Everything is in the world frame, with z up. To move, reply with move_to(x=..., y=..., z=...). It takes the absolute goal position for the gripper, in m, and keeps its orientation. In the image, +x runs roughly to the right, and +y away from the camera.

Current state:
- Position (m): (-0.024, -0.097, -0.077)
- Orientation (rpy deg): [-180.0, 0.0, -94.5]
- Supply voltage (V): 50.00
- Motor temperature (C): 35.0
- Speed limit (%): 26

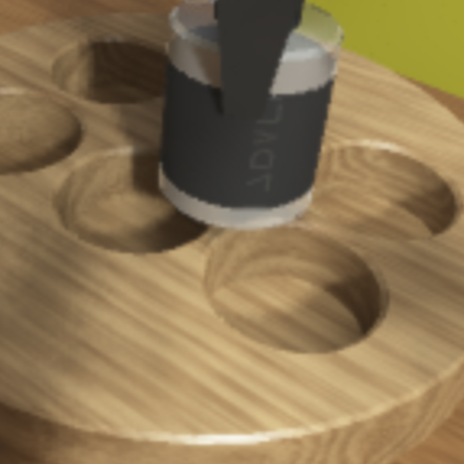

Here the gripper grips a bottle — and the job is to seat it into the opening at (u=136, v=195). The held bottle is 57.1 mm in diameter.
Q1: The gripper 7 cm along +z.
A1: move_to(x=-0.024, y=-0.097, z=-0.007)
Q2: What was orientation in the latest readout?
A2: [-180.0, 0.0, -94.5]
